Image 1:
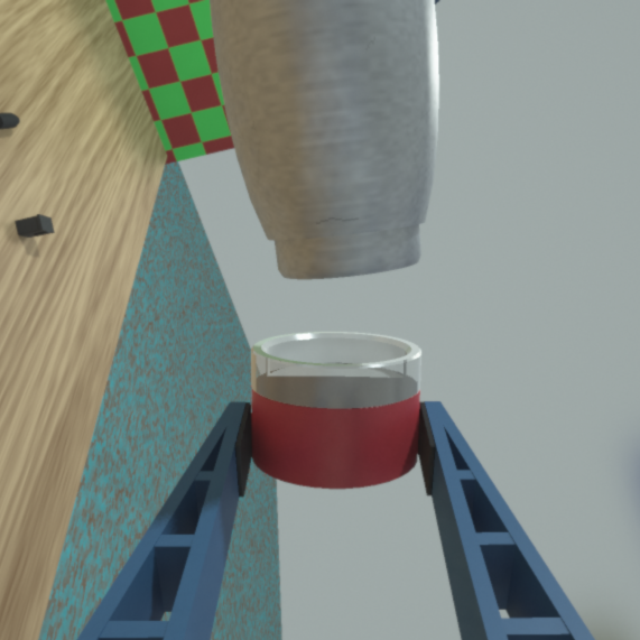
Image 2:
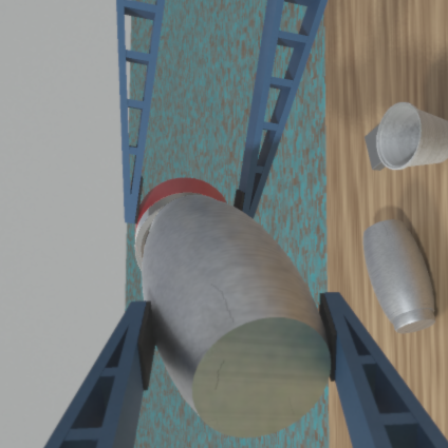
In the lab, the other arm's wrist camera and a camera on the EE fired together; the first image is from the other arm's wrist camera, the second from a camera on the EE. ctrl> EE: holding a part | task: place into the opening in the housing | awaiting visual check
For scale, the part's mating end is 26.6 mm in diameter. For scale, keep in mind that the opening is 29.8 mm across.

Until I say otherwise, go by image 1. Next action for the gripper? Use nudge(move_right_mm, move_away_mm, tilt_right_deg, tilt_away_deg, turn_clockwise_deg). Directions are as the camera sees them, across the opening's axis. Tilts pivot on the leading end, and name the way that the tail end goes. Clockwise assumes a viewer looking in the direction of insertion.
nudge(-2.5, 13.8, 7, 2, 0)
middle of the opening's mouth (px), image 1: (336, 346)
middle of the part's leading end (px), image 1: (350, 267)
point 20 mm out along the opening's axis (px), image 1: (338, 251)
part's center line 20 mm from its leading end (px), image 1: (338, 157)
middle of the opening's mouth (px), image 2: (187, 249)
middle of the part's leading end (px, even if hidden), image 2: (191, 233)
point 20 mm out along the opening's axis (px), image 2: (191, 277)
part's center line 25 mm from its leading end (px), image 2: (209, 270)
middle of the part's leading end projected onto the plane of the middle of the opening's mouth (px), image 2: (188, 211)
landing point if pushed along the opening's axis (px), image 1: (348, 361)
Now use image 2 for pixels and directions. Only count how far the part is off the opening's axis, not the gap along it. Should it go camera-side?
No.
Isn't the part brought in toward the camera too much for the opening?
Yes
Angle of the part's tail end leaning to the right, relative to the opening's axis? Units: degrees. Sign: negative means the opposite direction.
7
